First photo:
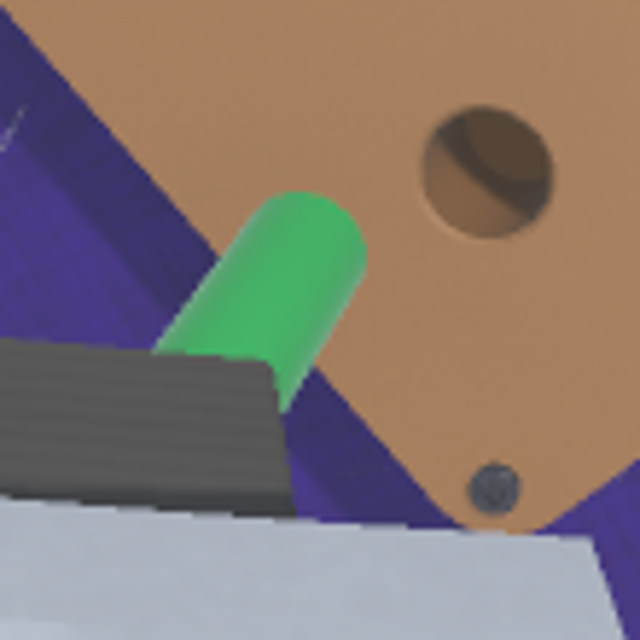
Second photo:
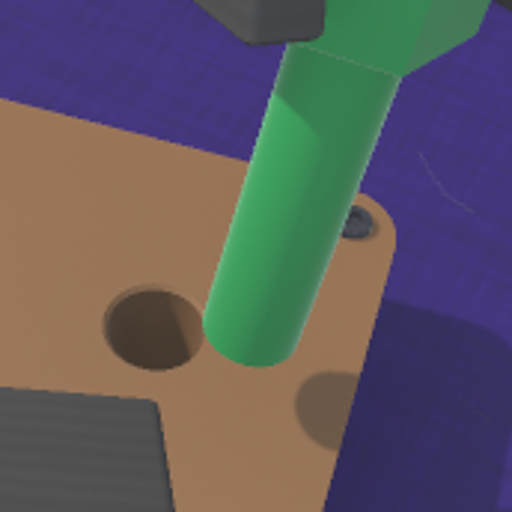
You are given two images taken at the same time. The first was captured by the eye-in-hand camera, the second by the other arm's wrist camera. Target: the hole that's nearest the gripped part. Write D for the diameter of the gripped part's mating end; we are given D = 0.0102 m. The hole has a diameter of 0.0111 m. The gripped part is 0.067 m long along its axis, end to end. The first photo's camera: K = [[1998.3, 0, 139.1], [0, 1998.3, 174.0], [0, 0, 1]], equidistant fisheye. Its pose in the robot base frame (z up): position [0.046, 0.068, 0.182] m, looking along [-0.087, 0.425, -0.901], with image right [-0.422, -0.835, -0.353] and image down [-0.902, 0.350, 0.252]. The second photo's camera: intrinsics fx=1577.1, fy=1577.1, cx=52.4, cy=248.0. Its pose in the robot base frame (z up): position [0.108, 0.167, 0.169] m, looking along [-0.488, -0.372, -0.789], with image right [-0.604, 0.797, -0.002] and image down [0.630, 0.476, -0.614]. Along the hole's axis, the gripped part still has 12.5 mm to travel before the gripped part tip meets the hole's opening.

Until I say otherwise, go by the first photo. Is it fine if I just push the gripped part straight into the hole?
Not yet. Swing the gripped part's tail end 8° up in the image, pivoting on its leading end. Shift the gripped part 11.9 mm right and 4.0 mm up in the image. Then push it straight in.
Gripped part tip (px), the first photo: (304, 250)
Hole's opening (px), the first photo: (484, 176)
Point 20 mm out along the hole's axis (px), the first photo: (431, 245)
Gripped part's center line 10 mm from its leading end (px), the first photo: (268, 306)
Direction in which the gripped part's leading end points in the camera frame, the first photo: [0.35, -0.39, 0.86]
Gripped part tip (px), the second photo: (250, 327)
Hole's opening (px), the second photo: (156, 326)
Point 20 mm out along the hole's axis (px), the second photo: (165, 215)
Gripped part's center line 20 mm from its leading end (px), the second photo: (297, 195)
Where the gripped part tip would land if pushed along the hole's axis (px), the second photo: (239, 393)
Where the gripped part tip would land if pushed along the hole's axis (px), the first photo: (345, 208)
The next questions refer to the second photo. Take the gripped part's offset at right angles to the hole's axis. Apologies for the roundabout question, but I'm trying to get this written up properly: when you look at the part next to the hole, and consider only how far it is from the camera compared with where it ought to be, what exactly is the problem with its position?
It's too close to the camera
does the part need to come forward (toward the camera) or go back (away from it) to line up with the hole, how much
back, 7.4 mm
